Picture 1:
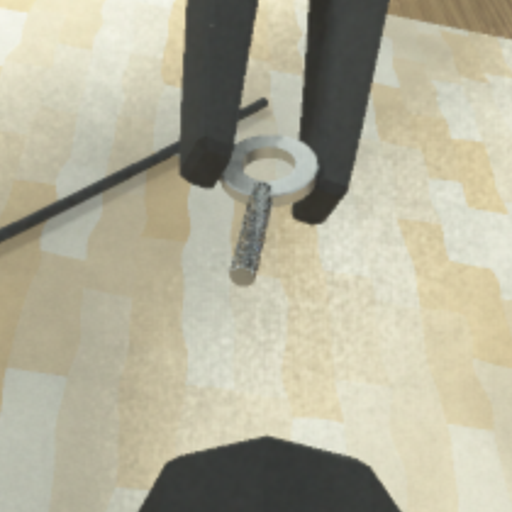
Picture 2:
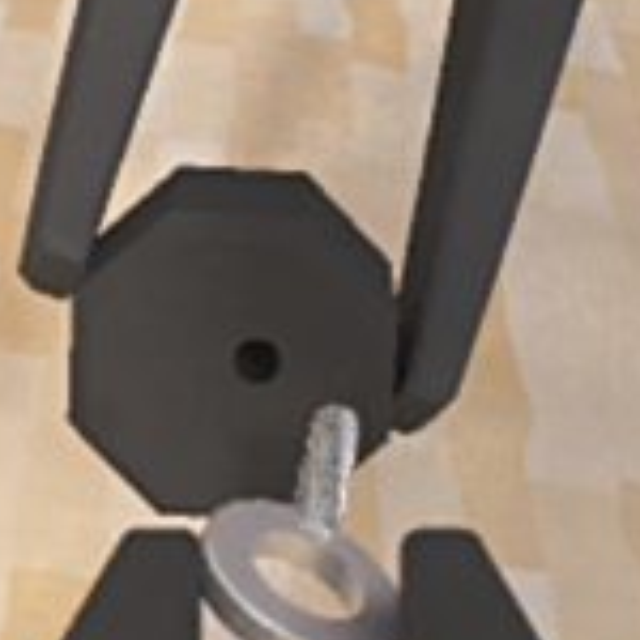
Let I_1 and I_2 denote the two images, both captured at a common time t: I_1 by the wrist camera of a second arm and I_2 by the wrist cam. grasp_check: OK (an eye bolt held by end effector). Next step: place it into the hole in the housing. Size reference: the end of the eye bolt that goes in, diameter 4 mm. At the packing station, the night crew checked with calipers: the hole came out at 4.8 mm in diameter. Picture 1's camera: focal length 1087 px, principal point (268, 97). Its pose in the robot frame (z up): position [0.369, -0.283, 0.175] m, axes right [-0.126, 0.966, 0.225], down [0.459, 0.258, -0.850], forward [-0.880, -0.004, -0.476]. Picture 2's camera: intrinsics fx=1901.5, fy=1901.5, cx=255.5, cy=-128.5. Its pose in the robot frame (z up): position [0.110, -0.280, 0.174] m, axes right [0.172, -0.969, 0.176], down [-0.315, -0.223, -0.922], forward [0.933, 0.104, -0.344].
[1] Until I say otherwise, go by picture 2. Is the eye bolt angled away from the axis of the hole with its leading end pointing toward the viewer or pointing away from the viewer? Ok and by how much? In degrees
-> 0 degrees
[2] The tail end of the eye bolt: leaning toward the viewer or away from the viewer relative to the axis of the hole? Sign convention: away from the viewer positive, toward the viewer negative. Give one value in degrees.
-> 0
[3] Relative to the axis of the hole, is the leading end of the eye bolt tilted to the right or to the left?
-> right
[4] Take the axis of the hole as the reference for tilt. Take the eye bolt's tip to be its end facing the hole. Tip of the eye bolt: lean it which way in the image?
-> Left
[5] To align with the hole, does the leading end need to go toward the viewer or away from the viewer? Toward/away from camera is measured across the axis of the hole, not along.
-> away
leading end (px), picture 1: (242, 277)
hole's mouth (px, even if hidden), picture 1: (258, 491)
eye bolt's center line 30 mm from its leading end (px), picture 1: (273, 148)
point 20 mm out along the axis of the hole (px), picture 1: (265, 364)
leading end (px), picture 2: (336, 426)
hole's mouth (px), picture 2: (257, 361)
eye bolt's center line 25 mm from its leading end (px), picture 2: (299, 590)
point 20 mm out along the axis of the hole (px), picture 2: (252, 458)
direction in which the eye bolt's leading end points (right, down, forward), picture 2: [0.14, -0.18, 0.97]
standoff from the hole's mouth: 27.9 mm
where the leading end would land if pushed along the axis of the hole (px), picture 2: (330, 294)
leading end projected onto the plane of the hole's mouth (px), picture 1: (227, 448)
